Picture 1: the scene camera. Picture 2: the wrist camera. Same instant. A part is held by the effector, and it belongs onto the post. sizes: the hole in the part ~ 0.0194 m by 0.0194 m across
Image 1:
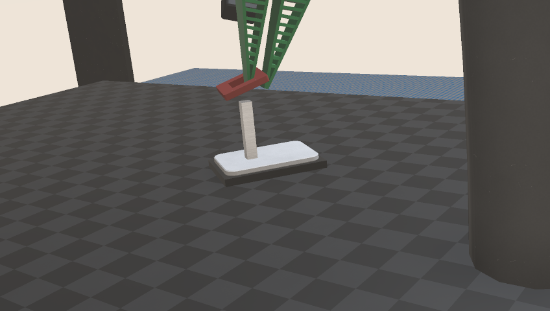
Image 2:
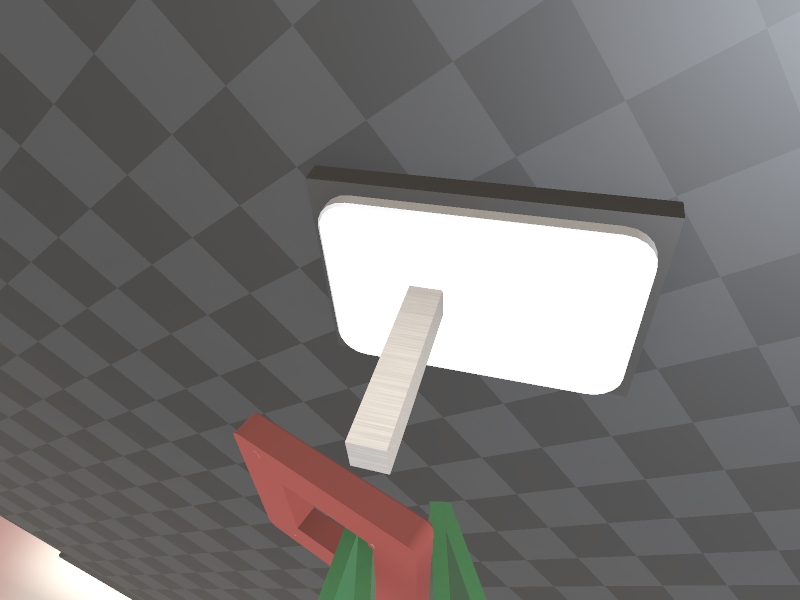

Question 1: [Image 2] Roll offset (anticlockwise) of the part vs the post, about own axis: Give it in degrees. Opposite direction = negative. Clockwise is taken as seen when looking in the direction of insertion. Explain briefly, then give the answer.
Across its leading end, its midline runs from (271, 461) to (432, 569)
Matched to the post, that would run from (272, 464) to (432, 567)
So it's rolled about 3° clockwise
Answer: -3
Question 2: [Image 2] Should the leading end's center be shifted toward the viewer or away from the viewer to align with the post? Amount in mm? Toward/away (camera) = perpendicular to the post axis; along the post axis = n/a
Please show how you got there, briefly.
Image 2: leading end at (346, 511), post at (367, 458)
Image 1: leading end at (243, 86), post at (245, 101)
Let g be the gap along the axis, d the offset away from image 2's camera, and s the offset to the right in image 2
s ≈ -0.3 mm
In image 2 it looks 10.6 mm out along the axis: 0.88 g + 0.47 d = 10.6
In image 1 it looks 12.4 mm out along the axis: 0.98 g - 0.21 d - 0.01 s = 12.4
Solving: g = 12.5 mm, d = -0.8 mm
Answer: 0.8 mm away
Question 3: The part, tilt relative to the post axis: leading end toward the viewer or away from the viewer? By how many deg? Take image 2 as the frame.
6° toward
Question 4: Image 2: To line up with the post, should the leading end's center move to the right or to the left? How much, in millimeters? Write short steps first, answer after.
Leading end at (346, 511), post at (367, 458)
Gap along the axis ≈ 12.5 mm
Pushed straight on, it lands at (367, 456)
Its miss has a component of 1.4 px to the left
Scale that way ≈ 4.81 px/mm
Offset = 1.4 / 4.81 = 0.3 mm
Answer: 0.3 mm right
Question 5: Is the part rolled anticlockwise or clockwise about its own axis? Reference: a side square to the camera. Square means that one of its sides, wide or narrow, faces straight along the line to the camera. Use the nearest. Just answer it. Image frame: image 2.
anticlockwise
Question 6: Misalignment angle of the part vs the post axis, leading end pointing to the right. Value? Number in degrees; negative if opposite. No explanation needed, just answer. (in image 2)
17
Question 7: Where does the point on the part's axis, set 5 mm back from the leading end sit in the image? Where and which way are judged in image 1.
(240, 81)
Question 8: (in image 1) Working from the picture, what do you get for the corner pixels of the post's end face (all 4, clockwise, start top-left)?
(238, 101), (248, 99), (251, 101), (241, 103)
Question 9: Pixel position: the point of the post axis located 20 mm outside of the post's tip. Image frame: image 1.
(242, 77)
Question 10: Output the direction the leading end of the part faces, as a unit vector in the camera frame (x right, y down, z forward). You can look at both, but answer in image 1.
[0.37, 0.85, 0.37]
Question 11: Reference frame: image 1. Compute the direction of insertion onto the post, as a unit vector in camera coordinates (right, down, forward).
[0.09, 0.95, 0.29]
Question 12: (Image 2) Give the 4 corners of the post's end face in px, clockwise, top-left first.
(344, 442), (386, 451), (389, 474), (350, 465)
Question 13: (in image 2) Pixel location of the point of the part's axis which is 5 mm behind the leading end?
(330, 533)
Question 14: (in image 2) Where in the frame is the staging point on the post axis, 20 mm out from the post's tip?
(333, 551)
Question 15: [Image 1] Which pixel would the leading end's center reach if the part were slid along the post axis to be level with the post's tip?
(244, 101)
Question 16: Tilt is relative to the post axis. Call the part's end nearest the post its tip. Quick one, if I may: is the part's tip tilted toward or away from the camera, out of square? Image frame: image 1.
Away
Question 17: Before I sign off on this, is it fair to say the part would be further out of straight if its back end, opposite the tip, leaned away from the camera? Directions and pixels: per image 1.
No
